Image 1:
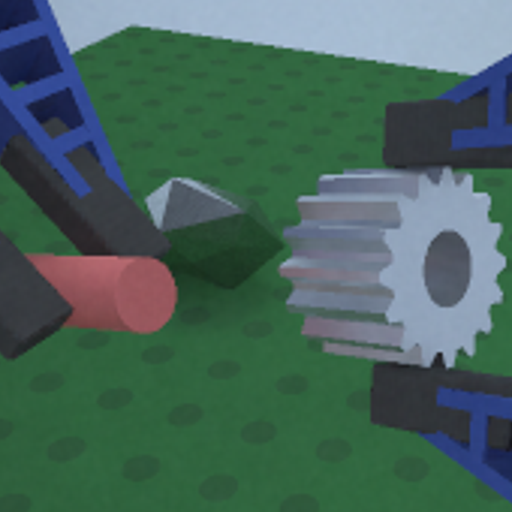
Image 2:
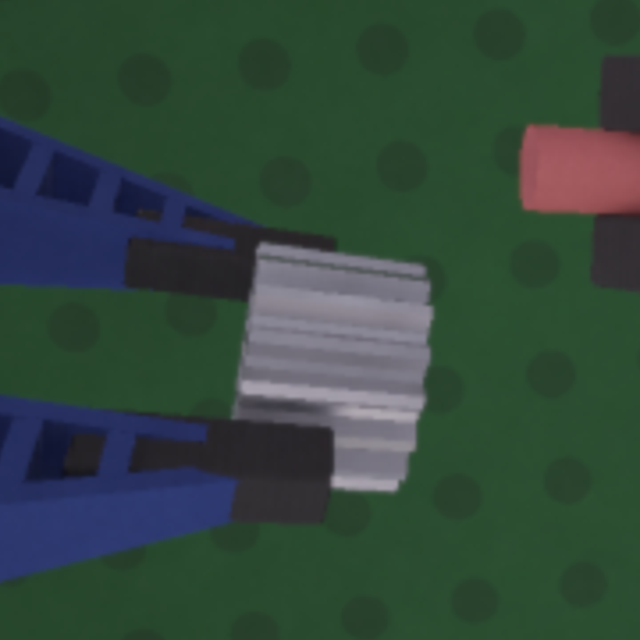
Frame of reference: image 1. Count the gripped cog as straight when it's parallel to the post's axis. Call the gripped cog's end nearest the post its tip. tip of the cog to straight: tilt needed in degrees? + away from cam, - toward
-7°

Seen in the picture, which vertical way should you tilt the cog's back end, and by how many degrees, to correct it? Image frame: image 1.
Up, 2°

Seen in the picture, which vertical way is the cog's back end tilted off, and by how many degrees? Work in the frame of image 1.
Down, 2°

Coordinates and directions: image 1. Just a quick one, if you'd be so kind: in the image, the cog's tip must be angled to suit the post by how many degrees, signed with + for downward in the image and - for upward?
+2°

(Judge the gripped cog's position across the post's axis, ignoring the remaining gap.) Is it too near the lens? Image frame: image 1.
No

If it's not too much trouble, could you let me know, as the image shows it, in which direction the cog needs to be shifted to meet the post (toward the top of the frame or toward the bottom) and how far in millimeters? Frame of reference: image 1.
Toward the bottom of the frame, 6.3 mm
